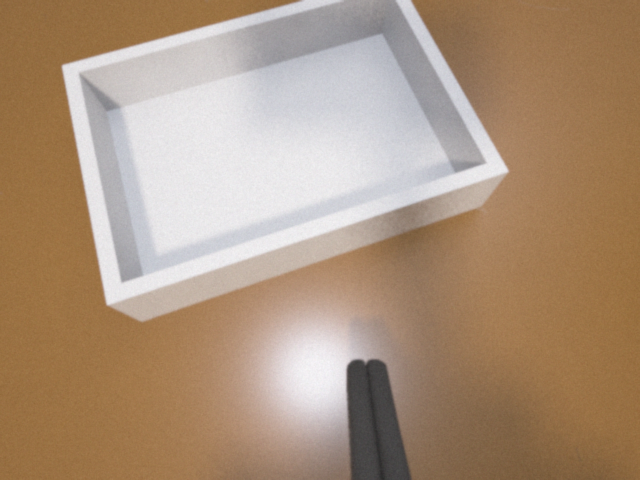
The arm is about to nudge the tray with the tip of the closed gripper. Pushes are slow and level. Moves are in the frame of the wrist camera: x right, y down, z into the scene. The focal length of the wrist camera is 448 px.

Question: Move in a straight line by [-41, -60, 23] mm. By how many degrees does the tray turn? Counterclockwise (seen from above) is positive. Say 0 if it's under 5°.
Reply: -29
